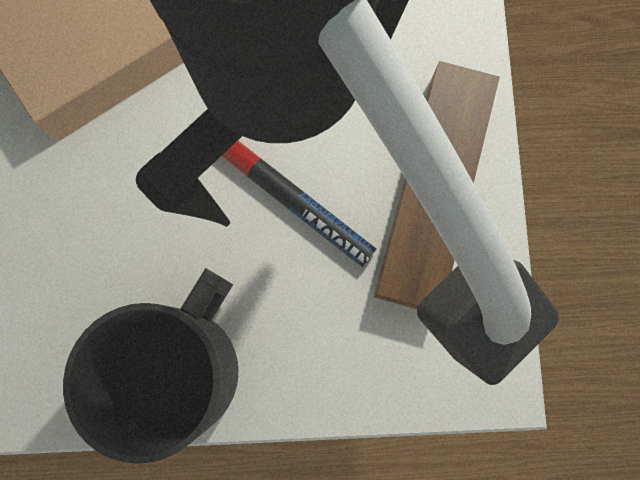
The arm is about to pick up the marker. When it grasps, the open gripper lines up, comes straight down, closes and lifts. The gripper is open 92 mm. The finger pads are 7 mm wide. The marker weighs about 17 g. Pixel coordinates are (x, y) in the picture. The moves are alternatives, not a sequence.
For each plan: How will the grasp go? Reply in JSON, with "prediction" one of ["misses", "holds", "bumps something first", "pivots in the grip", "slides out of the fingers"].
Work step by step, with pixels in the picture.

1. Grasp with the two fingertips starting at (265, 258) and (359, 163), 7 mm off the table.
Way in: clear.
The fingers overlap it by 9 mm from their tips.
Width at the pads: 16 mm
Once gripped, the pads press on it about 5° from head-on.
Weight: about 17 g
Center of mass: (288, 194), 20 mm horizontally from the middle of where it's gripped
The pads can hold that.
Answer: {"prediction": "holds"}

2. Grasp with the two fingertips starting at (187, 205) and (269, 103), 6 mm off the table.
Way in: clear.
The fingers overlap it by 10 mm from their tips.
Width at the pads: 15 mm
Once gripped, the pads press on it head-on.
Weight: about 17 g
Center of mass: (288, 194), 51 mm horizontally from the middle of where it's gripped
The pads can hold that.
Answer: {"prediction": "holds"}

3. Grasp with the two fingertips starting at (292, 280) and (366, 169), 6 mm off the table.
Way in: clear.
The fingers overlap it by 10 mm from their tips.
Width at the pads: 15 mm
Once gripped, the pads press on it head-on.
Weight: about 17 g
Center of mass: (288, 194), 35 mm horizontally from the middle of where it's gripped
The pads can hold that.
Answer: {"prediction": "holds"}
